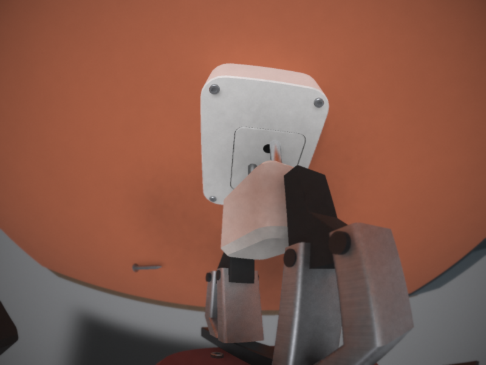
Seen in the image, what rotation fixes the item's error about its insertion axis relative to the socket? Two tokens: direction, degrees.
anticlockwise 21
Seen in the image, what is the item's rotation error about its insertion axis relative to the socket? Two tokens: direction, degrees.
clockwise 21
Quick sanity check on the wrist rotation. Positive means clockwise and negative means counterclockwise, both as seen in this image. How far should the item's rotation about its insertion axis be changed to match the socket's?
-21°
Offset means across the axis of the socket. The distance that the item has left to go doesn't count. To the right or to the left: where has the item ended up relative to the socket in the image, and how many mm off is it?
To the left, 0.8 mm
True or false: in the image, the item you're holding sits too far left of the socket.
True
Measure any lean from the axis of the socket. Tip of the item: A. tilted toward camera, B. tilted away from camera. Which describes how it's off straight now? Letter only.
A
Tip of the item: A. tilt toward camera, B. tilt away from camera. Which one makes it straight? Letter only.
B
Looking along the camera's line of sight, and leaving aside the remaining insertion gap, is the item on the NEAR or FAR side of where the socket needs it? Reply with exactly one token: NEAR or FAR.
NEAR
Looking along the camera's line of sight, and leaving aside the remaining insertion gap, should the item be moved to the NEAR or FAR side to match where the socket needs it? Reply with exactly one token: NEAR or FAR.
FAR
